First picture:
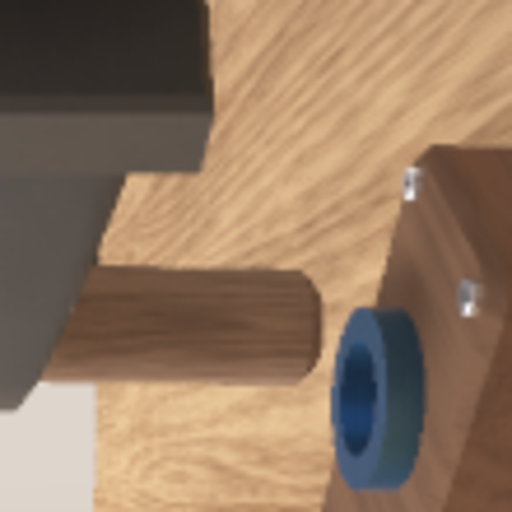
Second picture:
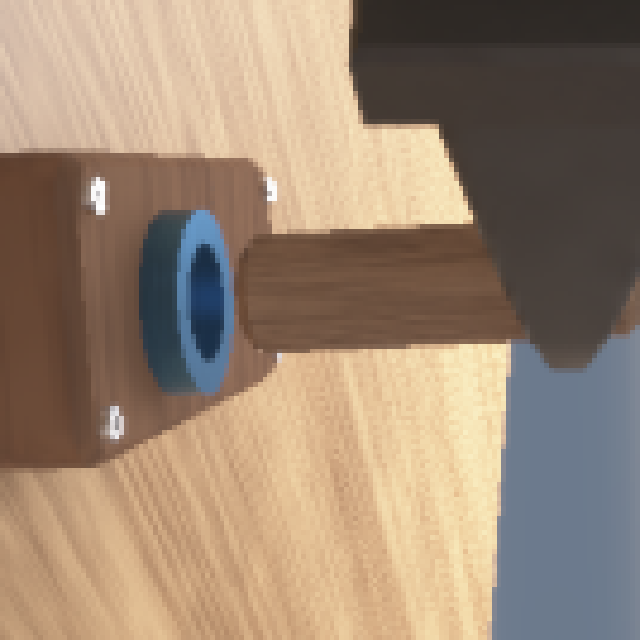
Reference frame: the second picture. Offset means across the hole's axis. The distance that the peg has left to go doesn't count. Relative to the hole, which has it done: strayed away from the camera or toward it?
toward

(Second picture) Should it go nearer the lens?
No
